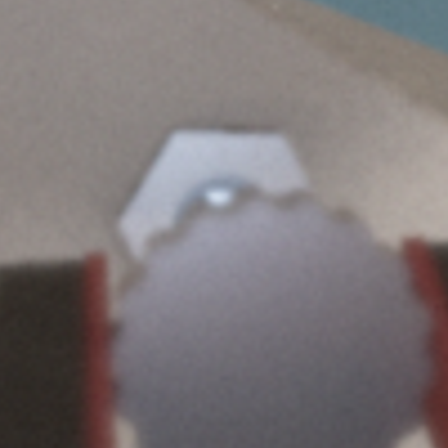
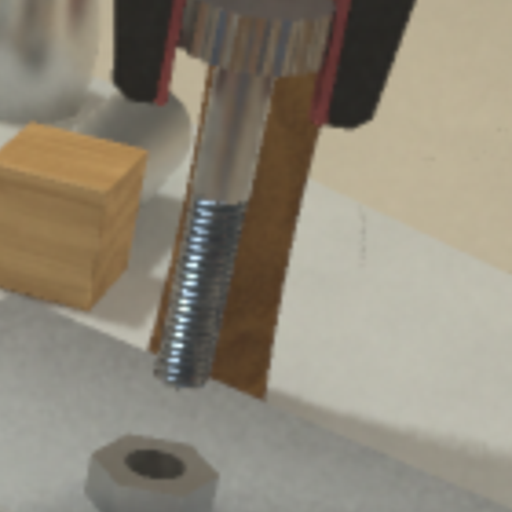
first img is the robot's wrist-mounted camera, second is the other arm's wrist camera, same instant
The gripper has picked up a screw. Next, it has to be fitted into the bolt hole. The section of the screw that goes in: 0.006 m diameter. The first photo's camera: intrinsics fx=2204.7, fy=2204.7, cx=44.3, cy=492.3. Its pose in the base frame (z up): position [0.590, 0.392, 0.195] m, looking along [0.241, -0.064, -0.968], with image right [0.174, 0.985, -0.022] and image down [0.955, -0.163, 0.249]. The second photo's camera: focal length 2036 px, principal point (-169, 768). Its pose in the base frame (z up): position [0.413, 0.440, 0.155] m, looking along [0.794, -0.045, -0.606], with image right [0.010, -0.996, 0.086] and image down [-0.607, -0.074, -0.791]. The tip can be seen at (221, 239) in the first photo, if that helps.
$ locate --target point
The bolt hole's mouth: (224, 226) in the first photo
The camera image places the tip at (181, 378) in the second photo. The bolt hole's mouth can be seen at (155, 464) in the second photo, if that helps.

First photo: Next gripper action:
Move the screw 1 mm to the right and 1 mm toward the bottom of the picture. Then push it straight in.
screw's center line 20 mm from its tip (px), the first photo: (243, 291)
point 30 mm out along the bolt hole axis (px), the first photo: (257, 301)
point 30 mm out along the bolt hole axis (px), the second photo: (209, 200)
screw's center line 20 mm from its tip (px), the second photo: (219, 196)
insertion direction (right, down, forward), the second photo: [-0.09, 0.79, 0.61]
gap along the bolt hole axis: 11 mm
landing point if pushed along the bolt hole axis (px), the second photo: (162, 468)
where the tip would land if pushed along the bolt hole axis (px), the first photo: (212, 217)
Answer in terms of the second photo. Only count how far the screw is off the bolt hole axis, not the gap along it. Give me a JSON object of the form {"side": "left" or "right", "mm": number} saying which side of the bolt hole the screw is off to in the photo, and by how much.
{"side": "right", "mm": 1}
